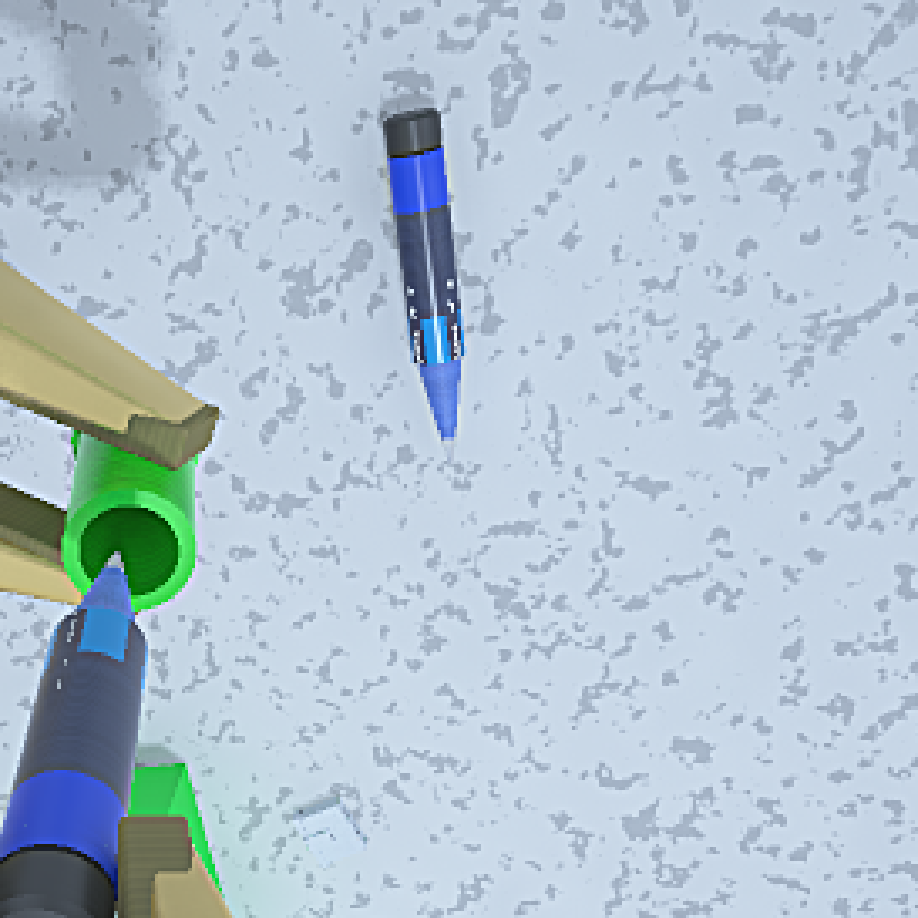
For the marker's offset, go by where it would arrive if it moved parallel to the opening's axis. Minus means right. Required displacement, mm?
-1.8 mm
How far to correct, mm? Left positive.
-1.8 mm
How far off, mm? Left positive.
1.8 mm
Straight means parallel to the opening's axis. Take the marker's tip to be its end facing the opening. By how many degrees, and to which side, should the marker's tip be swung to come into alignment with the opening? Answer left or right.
3 degrees, left
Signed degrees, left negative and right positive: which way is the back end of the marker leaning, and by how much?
-3°
